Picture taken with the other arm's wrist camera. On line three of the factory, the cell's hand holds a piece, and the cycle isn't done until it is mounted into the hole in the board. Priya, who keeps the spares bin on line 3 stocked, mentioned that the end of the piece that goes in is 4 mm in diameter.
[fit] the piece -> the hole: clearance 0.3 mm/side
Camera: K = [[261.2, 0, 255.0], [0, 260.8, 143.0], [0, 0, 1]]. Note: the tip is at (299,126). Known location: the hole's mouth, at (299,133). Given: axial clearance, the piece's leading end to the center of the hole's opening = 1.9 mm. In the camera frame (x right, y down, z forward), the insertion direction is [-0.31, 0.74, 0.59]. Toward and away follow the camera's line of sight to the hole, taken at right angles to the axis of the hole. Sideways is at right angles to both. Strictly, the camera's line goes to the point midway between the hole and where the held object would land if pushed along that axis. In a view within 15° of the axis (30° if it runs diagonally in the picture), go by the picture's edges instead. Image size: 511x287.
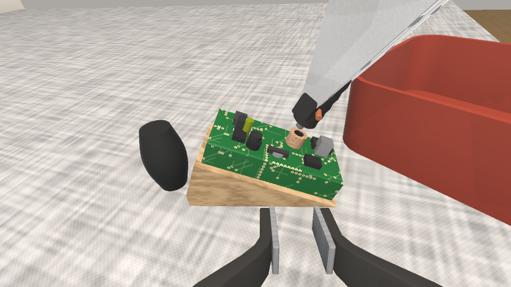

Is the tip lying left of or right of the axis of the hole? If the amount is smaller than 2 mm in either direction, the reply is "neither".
neither
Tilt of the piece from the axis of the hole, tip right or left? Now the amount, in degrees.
Unclear from this view: probably between 19.0 degrees left and 14.0 degrees right. I'd look again from closer, or from another side.
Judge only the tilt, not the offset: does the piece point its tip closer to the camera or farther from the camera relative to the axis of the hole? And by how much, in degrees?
Hard to tell from this view: somewhere between 14.0 degrees closer and 19.0 degrees farther. A closer look or another angle would help.
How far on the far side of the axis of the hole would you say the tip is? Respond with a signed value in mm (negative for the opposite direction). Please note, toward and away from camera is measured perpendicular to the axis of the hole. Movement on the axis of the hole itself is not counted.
2.8
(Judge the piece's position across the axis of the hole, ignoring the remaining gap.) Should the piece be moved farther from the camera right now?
No
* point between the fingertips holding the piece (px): (312,106)
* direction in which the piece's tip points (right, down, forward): [-0.38, 0.61, 0.70]
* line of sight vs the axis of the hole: 59.9 degrees
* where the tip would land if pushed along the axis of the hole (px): (297,129)
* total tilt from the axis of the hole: 10.5 degrees
